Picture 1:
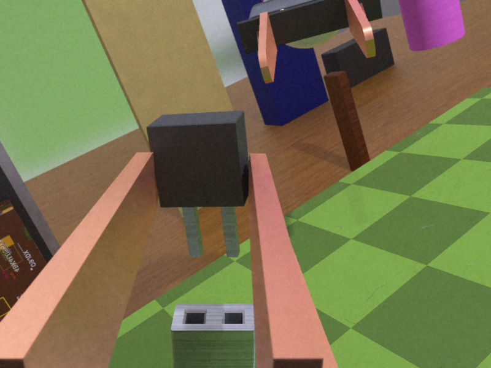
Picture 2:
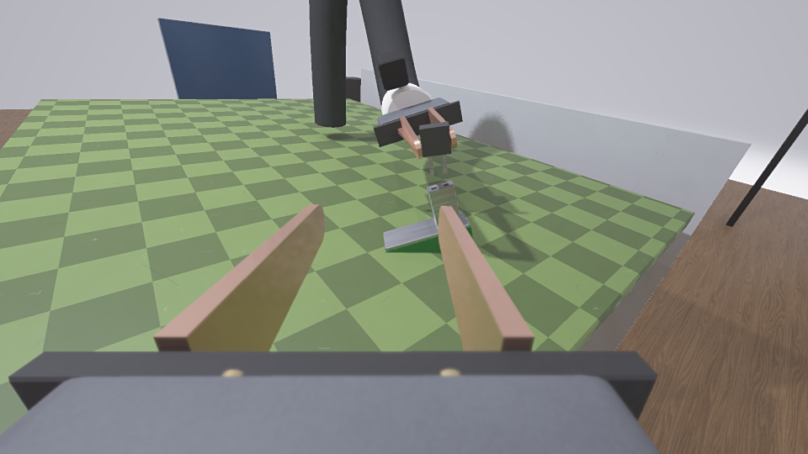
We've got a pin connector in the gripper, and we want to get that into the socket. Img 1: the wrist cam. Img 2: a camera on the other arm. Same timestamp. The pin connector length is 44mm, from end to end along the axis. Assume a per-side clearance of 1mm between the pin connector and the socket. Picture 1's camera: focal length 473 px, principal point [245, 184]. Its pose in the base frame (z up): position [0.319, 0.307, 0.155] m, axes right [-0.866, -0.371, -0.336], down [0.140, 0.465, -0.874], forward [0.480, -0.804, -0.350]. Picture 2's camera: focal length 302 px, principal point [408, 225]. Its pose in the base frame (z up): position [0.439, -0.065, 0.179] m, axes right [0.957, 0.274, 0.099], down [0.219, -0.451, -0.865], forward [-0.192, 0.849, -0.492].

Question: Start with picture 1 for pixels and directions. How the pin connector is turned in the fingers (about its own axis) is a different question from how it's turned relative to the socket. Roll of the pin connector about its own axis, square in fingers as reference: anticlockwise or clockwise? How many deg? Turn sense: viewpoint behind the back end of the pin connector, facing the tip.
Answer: clockwise, 11°
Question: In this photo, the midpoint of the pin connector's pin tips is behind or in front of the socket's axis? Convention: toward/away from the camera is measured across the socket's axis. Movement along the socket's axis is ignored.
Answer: behind
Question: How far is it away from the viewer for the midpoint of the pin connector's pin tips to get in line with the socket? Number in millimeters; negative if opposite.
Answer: -9.2
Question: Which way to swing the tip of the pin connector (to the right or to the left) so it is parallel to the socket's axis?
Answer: left
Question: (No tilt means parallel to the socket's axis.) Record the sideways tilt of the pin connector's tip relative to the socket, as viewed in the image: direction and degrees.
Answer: Right, 6°
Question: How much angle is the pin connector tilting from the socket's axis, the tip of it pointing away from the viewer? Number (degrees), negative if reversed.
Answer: 0
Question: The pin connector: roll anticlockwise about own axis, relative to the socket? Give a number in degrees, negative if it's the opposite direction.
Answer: -10
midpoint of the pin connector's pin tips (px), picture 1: [214, 254]
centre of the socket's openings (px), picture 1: [214, 316]
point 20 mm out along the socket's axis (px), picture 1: [213, 260]
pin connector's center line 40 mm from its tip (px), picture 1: [198, 132]
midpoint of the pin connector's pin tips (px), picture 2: [438, 173]
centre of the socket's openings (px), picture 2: [440, 186]
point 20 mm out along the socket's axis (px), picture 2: [436, 167]
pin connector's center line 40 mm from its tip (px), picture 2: [434, 130]
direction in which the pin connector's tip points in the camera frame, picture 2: [0.15, 0.85, 0.51]
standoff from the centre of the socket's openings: 16.9 mm
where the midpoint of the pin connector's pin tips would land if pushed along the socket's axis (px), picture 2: [442, 189]
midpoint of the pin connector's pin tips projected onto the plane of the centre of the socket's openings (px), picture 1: [215, 298]
